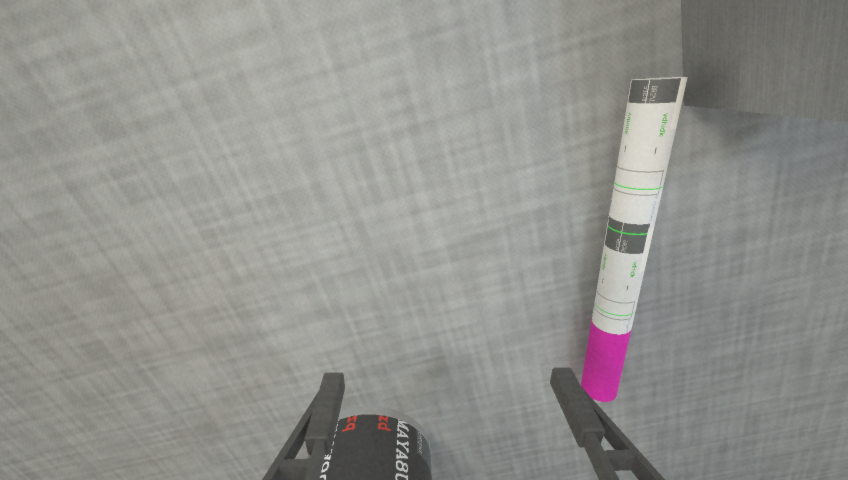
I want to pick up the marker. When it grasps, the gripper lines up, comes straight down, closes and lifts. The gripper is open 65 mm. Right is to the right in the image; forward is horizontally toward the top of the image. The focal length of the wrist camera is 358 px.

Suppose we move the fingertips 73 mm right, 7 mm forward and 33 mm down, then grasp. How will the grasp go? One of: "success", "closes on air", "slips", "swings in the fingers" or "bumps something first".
closes on air
